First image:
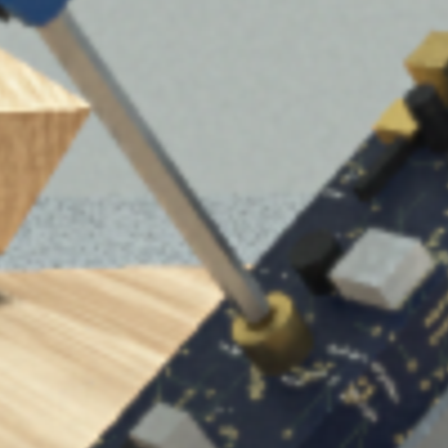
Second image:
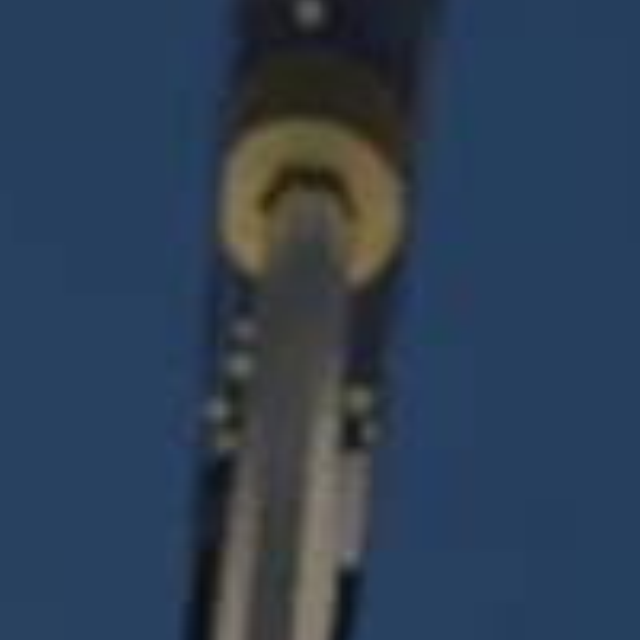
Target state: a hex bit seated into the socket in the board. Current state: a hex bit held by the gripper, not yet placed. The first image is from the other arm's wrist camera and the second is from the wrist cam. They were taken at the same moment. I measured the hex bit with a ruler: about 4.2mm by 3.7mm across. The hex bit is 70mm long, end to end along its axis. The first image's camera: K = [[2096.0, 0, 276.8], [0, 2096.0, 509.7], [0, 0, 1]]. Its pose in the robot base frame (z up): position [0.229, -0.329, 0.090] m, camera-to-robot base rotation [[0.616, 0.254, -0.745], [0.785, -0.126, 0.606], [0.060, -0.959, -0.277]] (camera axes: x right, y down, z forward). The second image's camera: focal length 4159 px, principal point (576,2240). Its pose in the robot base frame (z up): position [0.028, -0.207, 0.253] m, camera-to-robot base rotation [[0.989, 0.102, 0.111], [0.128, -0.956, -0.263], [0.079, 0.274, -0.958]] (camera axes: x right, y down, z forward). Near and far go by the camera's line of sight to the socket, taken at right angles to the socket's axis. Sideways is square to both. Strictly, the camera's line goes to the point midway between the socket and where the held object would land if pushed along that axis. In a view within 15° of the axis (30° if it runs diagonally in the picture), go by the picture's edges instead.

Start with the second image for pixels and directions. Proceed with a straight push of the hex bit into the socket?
Yes. It's lined up and straight, so slide it straight in.
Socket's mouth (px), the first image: (261,318)
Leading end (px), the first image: (257,313)
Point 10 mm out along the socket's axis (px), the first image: (221,262)
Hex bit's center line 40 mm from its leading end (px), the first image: (85,67)
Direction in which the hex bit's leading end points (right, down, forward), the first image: [0.48, 0.63, 0.61]
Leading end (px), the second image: (310,226)
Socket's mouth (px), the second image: (307,208)
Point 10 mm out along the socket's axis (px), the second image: (294,336)
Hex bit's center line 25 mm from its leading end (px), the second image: (276,562)
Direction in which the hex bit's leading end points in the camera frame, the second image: [0.02, -0.84, 0.54]
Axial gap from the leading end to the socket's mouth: 1.1 mm
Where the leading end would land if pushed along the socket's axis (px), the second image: (312,212)
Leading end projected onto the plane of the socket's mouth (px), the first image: (262,319)
